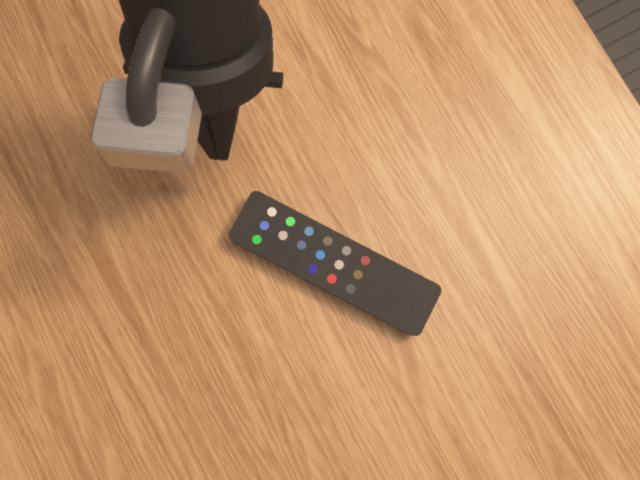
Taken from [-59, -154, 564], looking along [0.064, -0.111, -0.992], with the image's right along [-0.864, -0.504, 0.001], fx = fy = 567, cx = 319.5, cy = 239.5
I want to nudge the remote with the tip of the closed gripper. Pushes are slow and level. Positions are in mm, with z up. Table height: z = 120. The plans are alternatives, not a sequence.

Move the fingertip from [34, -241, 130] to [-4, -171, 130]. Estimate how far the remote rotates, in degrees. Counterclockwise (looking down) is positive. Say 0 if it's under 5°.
25

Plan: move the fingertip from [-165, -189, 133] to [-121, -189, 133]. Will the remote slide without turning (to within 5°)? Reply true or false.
true

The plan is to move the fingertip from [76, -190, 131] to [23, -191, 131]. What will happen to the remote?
It slides along with almost no turn.
